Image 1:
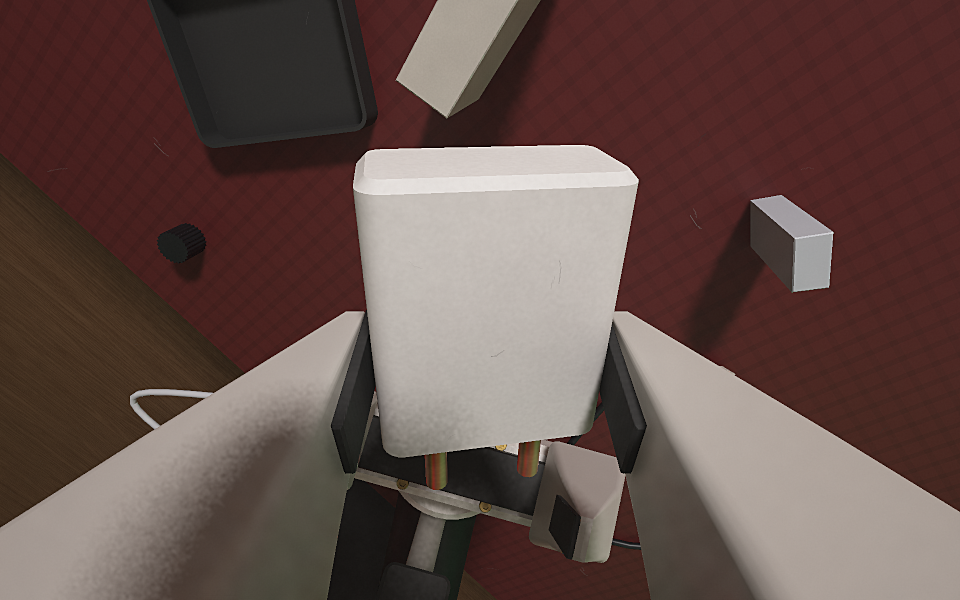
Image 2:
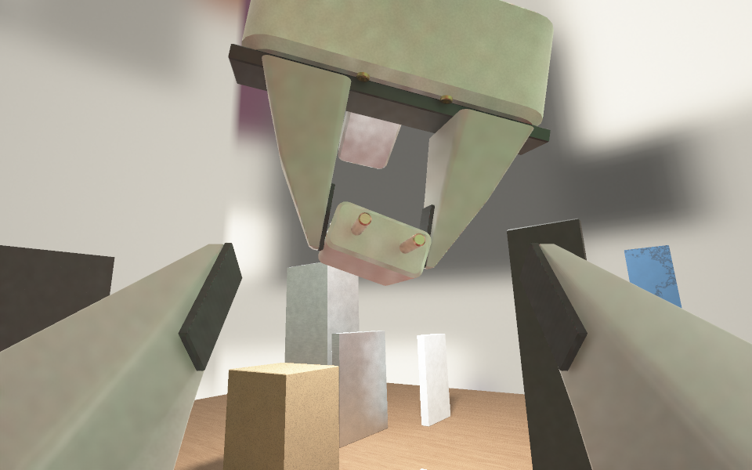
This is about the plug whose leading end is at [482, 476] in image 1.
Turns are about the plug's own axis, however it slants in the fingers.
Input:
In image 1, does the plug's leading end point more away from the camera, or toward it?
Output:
away
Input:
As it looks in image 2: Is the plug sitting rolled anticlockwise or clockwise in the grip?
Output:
clockwise
